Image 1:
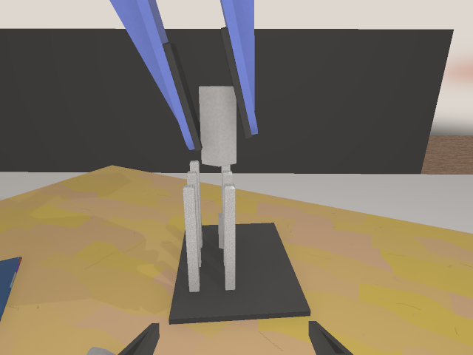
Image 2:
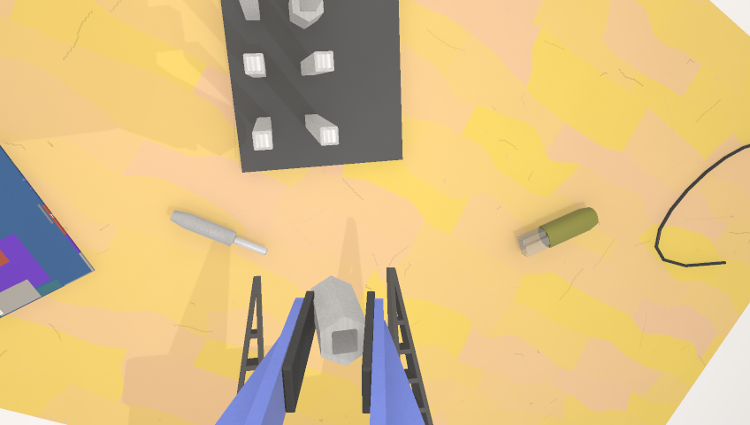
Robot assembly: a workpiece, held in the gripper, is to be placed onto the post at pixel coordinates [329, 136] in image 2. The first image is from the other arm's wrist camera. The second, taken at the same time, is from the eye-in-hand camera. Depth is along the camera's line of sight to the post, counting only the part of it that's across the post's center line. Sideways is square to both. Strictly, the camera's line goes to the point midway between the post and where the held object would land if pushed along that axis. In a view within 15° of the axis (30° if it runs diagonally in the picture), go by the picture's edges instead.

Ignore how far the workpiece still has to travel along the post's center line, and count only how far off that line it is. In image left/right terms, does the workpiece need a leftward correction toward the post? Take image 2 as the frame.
No

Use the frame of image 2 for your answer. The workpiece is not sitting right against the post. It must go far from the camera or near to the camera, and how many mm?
Near to the camera, by 41.6 mm.

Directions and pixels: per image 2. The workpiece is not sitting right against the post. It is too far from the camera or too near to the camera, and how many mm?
Too far from the camera, by 41.6 mm.
